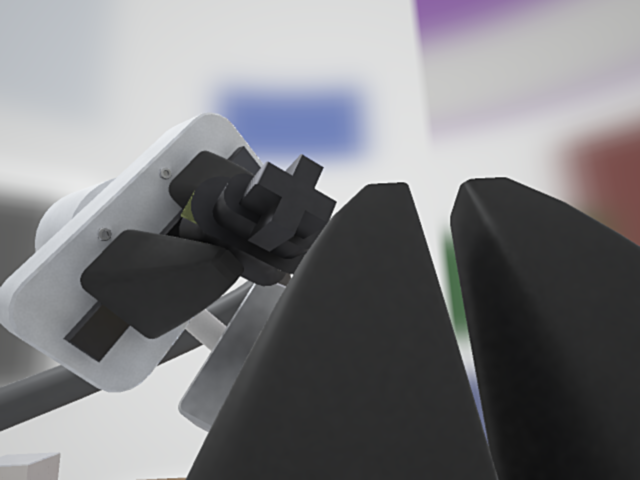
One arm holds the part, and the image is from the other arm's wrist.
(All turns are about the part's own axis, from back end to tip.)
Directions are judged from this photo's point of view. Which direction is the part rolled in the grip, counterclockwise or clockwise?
counterclockwise
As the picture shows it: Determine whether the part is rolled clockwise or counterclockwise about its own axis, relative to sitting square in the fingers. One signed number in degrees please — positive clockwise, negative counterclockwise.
-11
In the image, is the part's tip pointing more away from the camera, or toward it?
toward
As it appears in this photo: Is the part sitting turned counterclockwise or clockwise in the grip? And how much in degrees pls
counterclockwise, 11°
